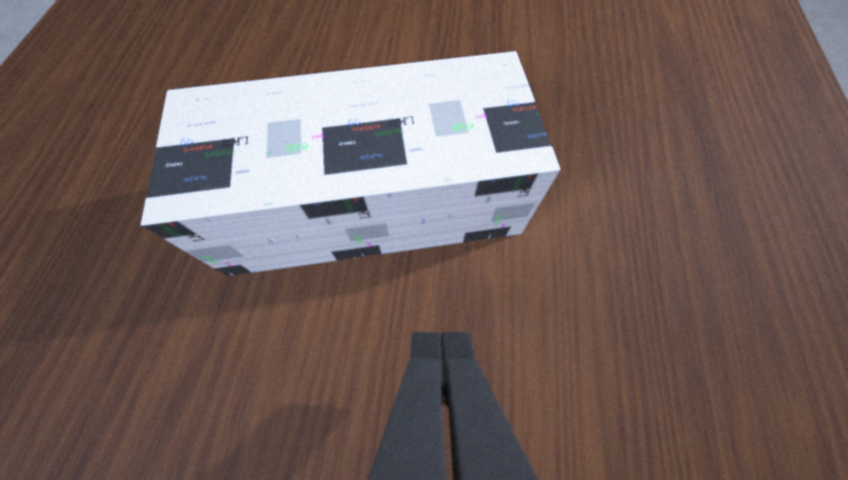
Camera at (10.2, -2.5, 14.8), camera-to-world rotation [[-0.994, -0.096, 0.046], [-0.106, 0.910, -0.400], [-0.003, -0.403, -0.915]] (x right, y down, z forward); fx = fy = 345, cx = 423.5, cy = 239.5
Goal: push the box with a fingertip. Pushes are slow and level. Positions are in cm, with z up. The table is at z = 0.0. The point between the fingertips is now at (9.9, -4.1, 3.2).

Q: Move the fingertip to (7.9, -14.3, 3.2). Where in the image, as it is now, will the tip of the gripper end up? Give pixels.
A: (505, 107)

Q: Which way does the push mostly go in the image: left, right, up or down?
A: up

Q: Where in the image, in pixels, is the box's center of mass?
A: (363, 170)

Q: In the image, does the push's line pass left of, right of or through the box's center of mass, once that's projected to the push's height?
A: Right of it

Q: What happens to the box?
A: It slides, and turns counterclockwise by about 35° (seen from above).
